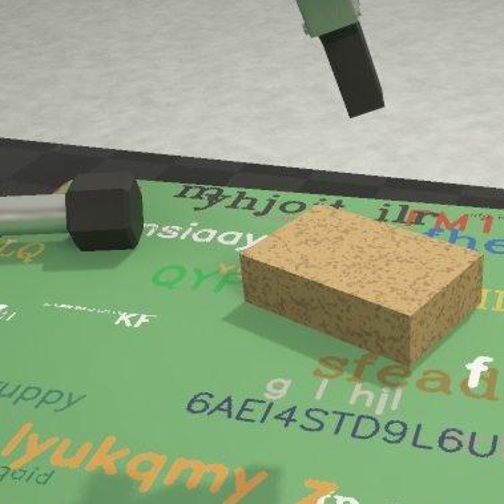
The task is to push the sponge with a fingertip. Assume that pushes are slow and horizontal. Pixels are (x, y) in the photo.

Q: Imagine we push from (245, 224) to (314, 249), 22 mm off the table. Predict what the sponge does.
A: It slides along with almost no turn.
